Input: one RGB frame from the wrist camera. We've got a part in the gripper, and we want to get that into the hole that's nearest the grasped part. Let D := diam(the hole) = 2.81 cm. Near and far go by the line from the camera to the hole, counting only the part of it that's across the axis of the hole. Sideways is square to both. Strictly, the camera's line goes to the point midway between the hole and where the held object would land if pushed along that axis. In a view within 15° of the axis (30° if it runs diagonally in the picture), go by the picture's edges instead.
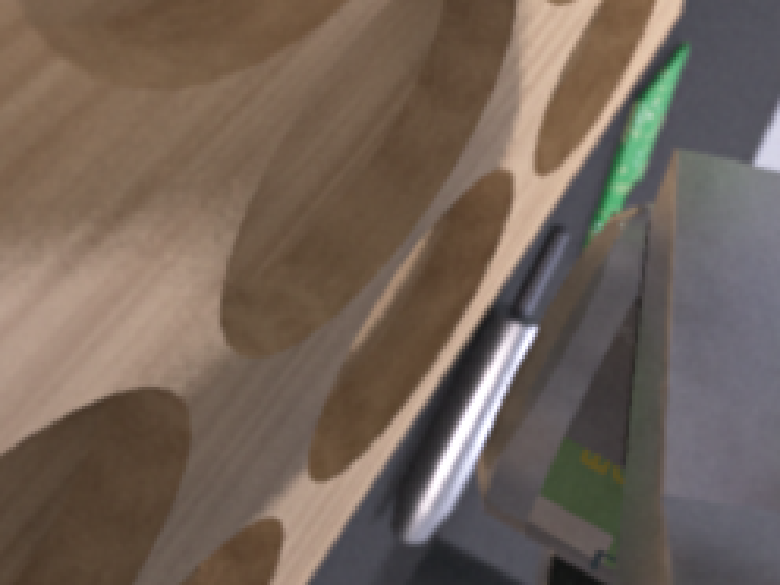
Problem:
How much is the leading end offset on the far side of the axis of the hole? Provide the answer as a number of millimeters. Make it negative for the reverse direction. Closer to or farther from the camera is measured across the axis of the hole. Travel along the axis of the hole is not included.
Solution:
-4

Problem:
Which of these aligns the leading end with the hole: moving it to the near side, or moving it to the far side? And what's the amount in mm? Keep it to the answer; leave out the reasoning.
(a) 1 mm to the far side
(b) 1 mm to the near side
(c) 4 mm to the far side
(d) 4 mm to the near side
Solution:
c

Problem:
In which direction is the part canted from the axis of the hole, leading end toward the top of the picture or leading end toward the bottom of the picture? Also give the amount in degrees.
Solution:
0 degrees
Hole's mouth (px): (423,316)
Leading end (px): (554,337)
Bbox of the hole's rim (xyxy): [307, 169, 514, 482]
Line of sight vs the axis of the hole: 76 degrees
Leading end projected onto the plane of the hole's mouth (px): (435,272)
